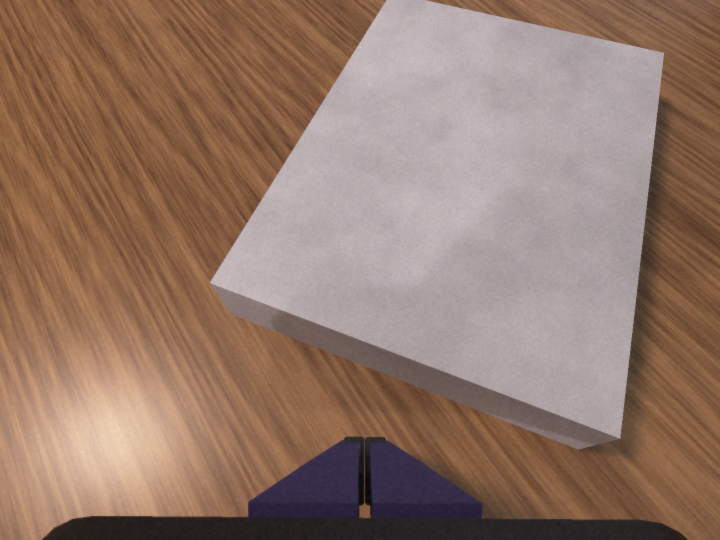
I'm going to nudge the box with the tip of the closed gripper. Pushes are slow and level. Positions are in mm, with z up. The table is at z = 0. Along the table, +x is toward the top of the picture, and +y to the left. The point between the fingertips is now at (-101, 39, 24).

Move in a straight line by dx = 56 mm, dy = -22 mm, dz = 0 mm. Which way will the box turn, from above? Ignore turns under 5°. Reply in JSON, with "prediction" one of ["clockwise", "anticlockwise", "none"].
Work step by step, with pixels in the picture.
The push goes from (364, 450) to (417, 302).
In the picture, it goes mostly up.
The center of mass is at (465, 173). Projected to the push's height, it's at (468, 162).
The push's line passes through the center of mass.
Pushing up, through the center of mass, slides it with almost no turn.
Answer: {"prediction": "none"}
